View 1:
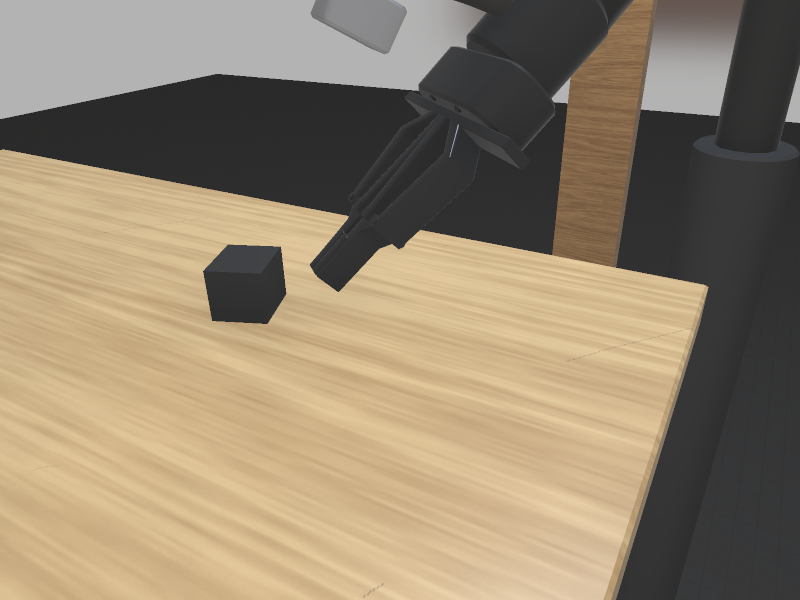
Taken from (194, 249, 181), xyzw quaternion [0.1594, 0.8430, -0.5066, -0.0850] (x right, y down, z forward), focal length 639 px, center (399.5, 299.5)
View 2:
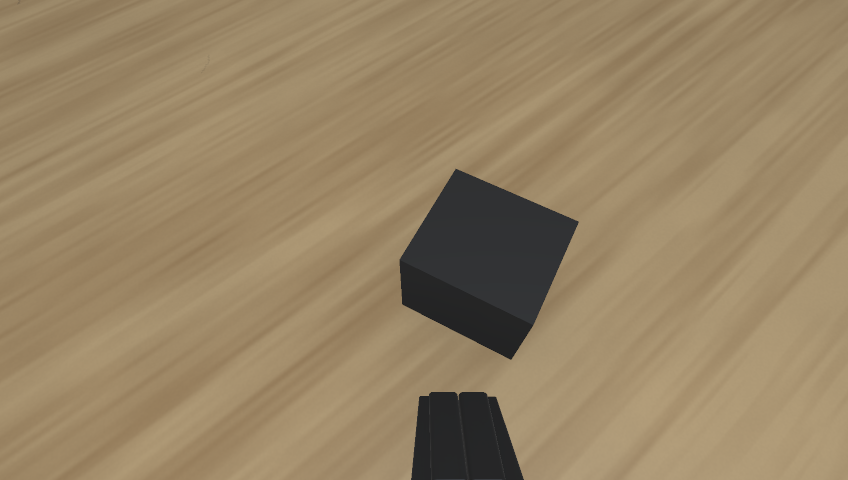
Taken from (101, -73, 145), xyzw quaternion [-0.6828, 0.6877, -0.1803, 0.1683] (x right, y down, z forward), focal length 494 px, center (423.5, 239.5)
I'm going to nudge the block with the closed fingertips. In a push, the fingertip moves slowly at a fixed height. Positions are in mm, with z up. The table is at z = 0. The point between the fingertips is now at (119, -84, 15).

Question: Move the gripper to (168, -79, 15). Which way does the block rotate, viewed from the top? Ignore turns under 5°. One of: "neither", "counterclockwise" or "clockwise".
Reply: clockwise

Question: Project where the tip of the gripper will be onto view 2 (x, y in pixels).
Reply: (433, 249)

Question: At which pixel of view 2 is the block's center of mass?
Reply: (484, 266)

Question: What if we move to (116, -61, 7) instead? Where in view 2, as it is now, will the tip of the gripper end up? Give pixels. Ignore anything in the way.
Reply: (368, 443)

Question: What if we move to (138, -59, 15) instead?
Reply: (359, 348)
